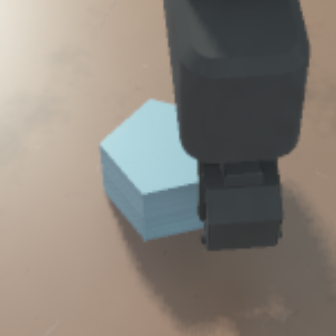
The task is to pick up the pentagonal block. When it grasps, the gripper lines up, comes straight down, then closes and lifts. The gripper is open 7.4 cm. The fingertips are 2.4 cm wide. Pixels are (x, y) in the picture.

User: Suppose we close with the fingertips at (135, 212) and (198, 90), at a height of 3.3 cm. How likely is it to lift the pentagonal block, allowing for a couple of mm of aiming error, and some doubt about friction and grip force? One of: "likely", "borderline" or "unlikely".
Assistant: unlikely
